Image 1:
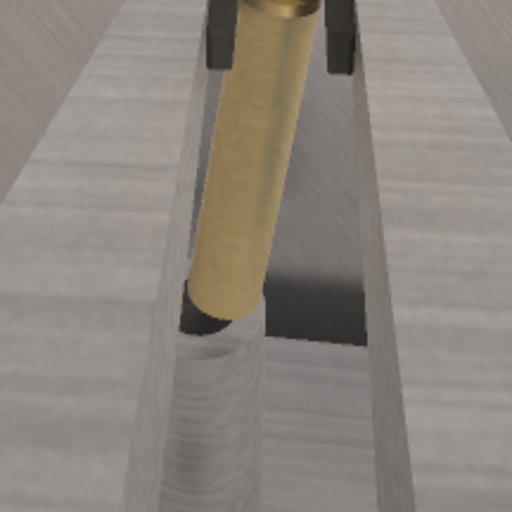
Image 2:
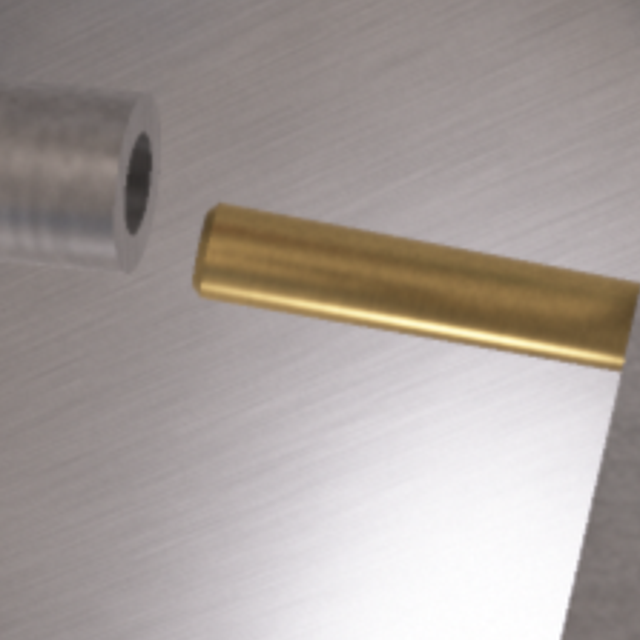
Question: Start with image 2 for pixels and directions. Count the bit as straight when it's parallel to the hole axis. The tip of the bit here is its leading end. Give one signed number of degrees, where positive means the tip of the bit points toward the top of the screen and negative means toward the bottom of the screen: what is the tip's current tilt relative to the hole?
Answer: 5
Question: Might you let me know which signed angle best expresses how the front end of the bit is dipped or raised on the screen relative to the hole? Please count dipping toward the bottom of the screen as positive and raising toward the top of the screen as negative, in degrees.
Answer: -5°
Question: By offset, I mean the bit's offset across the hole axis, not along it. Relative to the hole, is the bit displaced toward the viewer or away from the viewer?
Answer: Toward the viewer
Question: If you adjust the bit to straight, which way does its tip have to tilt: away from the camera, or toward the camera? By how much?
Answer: Away from the camera, 7 degrees
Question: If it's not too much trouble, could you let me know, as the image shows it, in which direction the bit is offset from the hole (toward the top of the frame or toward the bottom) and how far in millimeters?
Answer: Toward the bottom of the frame, 4.6 mm
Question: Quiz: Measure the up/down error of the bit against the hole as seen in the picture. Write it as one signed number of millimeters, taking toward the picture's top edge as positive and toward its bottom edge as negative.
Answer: -4.6 mm
